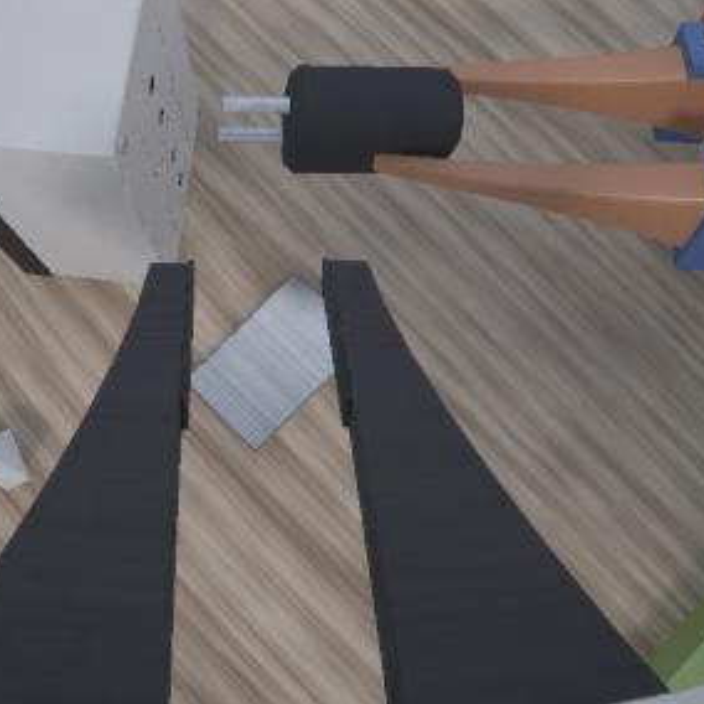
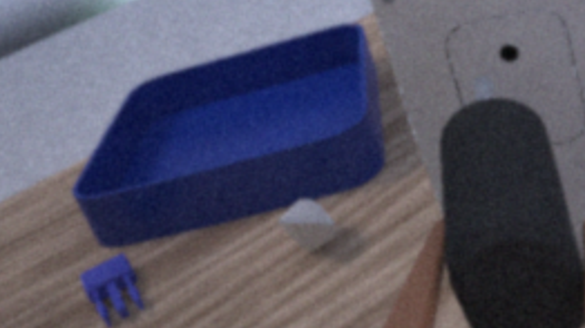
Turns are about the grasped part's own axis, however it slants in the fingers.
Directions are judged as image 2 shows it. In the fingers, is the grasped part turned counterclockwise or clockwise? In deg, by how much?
counterclockwise, 12.4°
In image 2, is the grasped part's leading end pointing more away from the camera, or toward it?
away
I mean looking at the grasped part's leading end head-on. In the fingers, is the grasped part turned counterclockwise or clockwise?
clockwise
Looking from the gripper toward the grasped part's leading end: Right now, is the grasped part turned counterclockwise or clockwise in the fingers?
counterclockwise
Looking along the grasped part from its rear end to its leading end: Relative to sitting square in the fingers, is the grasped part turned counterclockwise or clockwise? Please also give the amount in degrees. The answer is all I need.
counterclockwise, 12.4°
